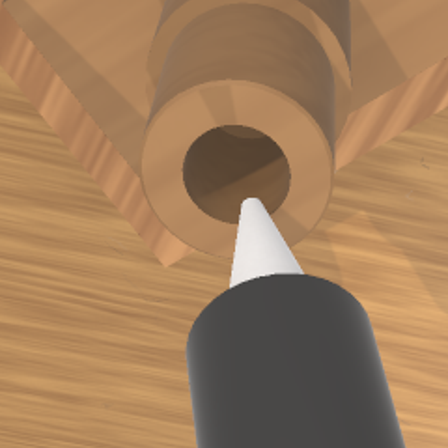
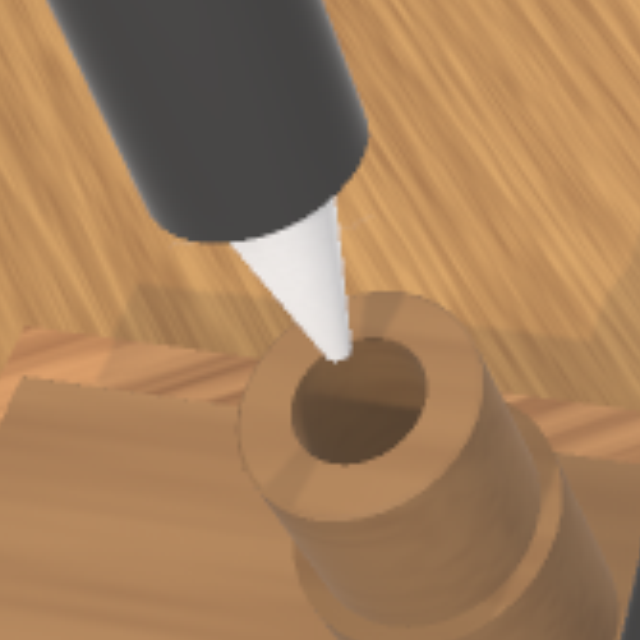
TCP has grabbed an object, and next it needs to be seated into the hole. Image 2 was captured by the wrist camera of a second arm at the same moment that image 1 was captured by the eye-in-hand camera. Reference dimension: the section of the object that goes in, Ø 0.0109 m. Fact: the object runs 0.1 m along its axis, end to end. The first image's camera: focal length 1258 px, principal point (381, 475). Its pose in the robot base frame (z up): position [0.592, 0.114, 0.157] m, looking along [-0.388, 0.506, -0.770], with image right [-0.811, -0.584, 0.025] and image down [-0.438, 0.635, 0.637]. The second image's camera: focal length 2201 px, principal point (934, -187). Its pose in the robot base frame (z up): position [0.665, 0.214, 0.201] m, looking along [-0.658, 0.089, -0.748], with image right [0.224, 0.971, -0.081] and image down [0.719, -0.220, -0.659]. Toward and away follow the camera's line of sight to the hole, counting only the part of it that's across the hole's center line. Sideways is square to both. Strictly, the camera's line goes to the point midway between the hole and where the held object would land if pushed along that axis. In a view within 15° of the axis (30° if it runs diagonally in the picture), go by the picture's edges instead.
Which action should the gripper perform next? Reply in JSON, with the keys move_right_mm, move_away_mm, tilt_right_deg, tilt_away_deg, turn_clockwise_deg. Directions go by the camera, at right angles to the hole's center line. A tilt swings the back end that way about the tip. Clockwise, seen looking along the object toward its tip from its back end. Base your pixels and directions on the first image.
{"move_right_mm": -2.0, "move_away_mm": -0.7, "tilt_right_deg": -10, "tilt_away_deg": -6, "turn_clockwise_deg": 0}
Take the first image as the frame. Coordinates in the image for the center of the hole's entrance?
(236, 175)
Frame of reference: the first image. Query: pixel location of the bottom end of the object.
(251, 206)
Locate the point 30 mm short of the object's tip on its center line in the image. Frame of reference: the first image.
(290, 397)
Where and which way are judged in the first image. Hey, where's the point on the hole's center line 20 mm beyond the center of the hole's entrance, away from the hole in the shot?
(223, 269)
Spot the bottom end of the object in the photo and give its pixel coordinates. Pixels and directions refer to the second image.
(338, 350)
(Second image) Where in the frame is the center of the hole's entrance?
(359, 399)
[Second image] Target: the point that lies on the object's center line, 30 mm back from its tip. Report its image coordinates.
(230, 96)
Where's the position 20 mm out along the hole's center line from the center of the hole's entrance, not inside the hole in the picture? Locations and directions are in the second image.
(289, 283)
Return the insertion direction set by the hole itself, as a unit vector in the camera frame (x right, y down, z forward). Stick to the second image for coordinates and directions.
[0.08, 0.66, 0.75]
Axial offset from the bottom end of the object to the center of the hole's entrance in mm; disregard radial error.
5.0 mm
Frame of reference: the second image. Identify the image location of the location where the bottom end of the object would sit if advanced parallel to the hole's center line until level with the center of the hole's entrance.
(355, 378)
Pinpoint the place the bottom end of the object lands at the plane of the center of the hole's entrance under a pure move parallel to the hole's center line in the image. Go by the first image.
(254, 184)
